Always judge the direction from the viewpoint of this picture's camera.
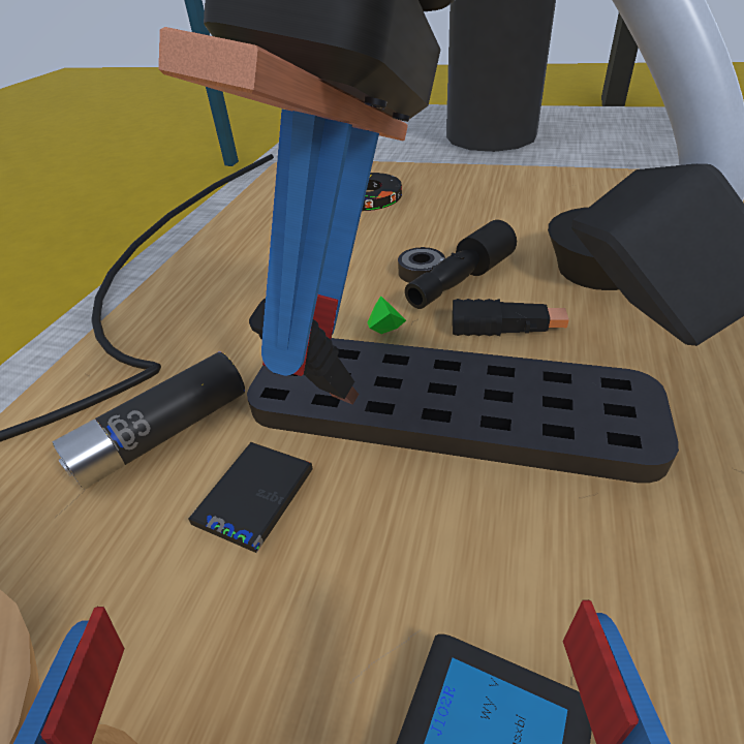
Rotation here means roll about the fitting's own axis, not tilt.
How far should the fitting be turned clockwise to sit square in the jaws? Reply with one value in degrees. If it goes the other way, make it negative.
-31

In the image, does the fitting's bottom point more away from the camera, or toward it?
away
